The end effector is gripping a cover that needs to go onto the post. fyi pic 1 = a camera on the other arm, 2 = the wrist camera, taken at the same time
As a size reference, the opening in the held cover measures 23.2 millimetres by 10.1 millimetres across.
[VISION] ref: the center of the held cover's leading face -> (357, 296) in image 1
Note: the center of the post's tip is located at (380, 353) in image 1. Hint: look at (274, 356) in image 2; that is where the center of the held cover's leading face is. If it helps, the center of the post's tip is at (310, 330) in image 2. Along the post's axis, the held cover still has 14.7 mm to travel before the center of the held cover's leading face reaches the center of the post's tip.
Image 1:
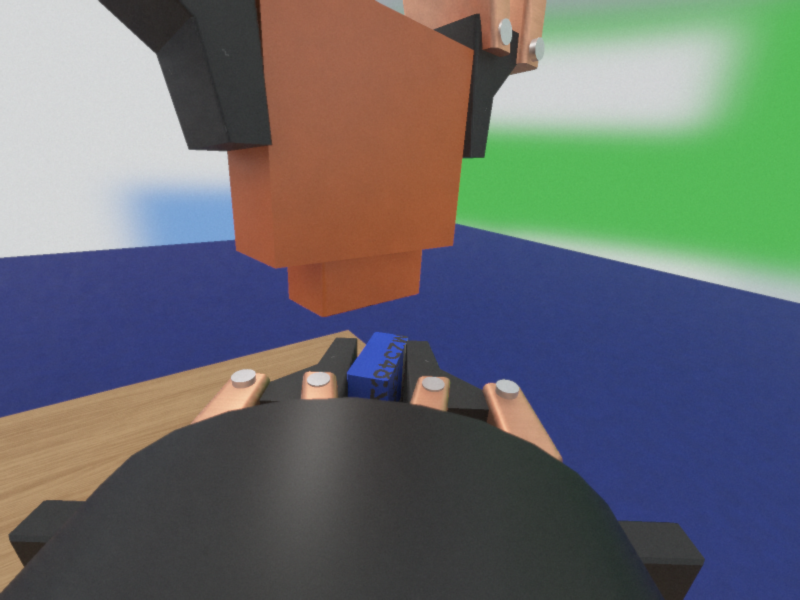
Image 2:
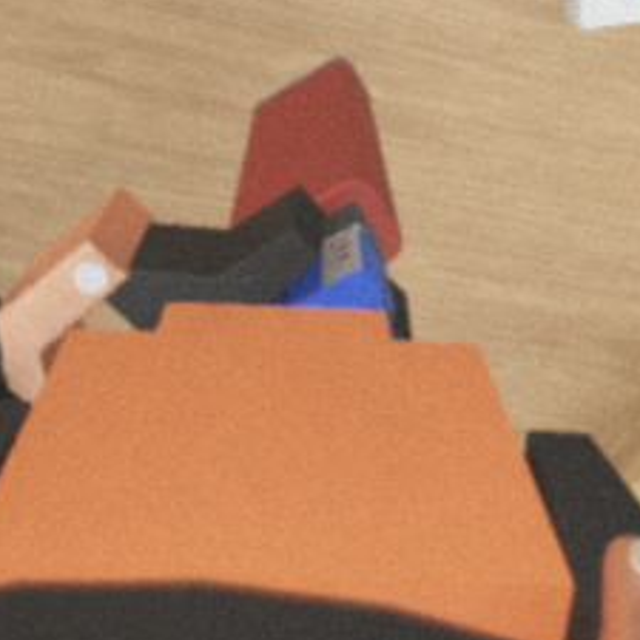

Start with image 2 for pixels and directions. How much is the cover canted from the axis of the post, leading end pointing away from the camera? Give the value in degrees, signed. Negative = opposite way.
+1

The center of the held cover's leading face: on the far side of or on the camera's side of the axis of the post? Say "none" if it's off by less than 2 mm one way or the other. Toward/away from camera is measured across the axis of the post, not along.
Camera's side

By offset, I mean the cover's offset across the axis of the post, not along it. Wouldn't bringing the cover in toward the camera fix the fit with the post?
No

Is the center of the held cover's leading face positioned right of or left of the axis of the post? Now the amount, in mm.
4.6 mm left

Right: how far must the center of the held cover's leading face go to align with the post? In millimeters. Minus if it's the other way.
+4.6

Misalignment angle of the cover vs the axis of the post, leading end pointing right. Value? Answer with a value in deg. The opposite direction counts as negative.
-1

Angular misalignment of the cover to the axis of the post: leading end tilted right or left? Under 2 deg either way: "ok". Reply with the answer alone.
ok

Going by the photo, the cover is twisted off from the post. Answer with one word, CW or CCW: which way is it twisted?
CW

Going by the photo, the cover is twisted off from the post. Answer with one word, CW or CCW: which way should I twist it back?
CCW
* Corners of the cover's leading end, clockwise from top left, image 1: (287, 298), (382, 280), (420, 293), (322, 318)
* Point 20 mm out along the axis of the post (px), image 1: (383, 274)
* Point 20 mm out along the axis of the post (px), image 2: (310, 403)
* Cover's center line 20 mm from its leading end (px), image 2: (271, 441)
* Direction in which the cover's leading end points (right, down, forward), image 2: [-0.02, -0.39, 0.92]
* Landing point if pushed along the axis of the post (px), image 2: (278, 306)
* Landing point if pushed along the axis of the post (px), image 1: (356, 353)

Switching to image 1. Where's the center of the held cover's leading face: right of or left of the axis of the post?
Left

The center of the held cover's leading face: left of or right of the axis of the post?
Left
